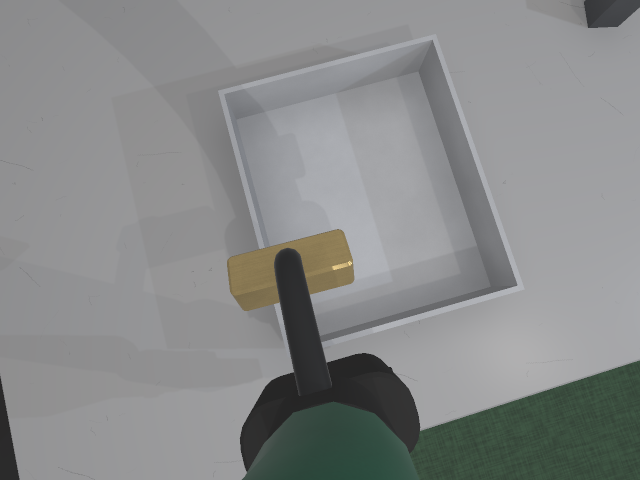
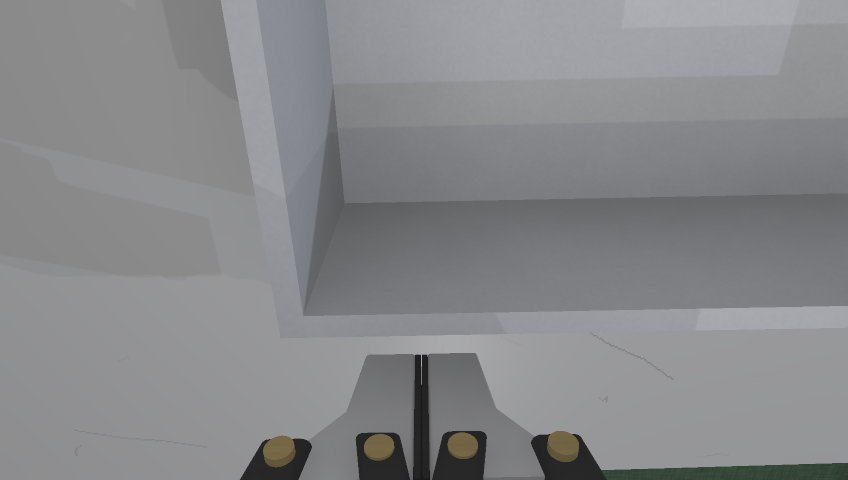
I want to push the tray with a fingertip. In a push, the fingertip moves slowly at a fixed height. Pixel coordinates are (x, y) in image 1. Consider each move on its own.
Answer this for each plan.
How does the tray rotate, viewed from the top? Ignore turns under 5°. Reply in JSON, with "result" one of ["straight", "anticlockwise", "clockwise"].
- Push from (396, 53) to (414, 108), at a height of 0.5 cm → {"result": "clockwise"}
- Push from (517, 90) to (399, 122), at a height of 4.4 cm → {"result": "anticlockwise"}
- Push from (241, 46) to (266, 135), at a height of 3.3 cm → {"result": "anticlockwise"}
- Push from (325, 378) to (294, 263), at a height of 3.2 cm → {"result": "clockwise"}
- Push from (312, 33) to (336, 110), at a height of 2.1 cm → {"result": "straight"}
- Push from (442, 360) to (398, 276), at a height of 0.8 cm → {"result": "straight"}
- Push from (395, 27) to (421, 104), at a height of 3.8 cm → {"result": "clockwise"}
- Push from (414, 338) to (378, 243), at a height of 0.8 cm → {"result": "straight"}
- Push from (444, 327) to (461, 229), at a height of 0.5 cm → {"result": "anticlockwise"}
